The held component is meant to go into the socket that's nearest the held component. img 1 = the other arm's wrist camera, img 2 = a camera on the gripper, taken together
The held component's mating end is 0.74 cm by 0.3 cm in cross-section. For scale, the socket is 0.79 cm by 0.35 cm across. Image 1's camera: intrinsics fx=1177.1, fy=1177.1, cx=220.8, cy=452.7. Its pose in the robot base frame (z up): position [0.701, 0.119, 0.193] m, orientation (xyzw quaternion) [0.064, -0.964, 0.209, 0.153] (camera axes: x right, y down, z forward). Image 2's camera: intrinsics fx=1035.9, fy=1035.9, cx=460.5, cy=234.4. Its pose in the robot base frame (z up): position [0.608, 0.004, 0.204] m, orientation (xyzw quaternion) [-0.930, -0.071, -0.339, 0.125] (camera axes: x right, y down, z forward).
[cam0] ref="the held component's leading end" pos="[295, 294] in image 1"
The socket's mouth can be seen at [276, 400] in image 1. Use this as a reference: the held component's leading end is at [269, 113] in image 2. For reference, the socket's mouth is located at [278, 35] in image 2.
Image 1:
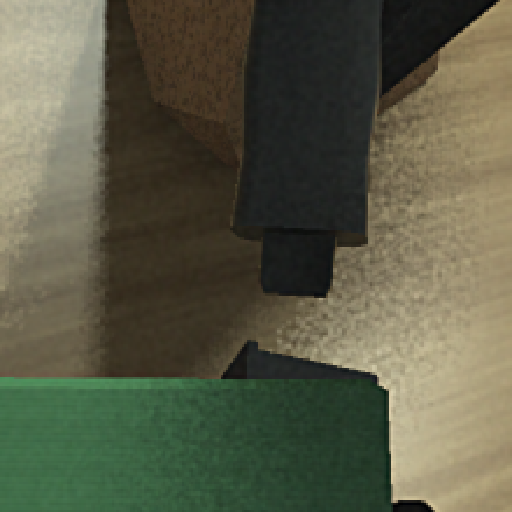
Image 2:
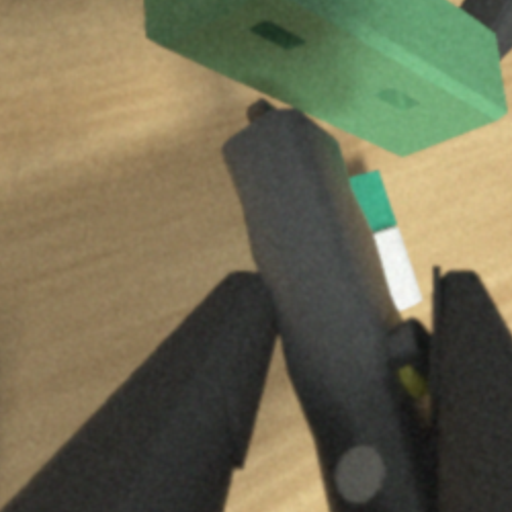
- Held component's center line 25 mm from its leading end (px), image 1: [314, 46]
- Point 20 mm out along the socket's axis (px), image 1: [274, 215]
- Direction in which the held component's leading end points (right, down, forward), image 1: [-0.08, 1.00, 0.05]
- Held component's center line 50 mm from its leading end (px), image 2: [395, 483]
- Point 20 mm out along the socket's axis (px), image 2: [291, 178]
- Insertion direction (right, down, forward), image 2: [-0.14, -0.94, 0.32]
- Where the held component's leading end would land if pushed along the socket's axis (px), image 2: [262, 32]
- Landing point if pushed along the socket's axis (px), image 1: [296, 403]
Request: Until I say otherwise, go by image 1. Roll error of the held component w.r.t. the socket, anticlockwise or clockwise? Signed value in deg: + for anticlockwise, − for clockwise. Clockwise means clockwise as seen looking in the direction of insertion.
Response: -8
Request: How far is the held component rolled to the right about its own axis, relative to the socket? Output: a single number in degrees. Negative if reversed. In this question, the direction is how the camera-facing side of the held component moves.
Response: -8
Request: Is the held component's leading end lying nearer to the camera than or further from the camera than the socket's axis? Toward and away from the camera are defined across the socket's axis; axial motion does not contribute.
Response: Further
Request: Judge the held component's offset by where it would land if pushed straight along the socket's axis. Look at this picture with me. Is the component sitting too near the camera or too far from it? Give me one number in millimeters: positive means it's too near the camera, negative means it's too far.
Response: -1.0 mm
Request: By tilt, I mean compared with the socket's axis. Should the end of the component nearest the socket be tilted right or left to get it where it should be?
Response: right
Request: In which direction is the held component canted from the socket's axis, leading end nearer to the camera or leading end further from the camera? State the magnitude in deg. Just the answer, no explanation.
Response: Further, 17°
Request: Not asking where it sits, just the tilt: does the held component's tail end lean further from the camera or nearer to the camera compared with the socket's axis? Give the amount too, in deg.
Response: Nearer, 17°
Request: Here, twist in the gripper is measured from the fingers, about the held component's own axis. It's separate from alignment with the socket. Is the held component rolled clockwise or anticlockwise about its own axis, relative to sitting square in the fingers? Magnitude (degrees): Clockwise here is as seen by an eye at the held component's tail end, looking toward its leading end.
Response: Anticlockwise, 28°
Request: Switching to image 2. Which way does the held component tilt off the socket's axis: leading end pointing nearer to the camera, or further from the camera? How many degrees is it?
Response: Further, 15°
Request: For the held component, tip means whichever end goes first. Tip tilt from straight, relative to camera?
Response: 15° away from the camera.
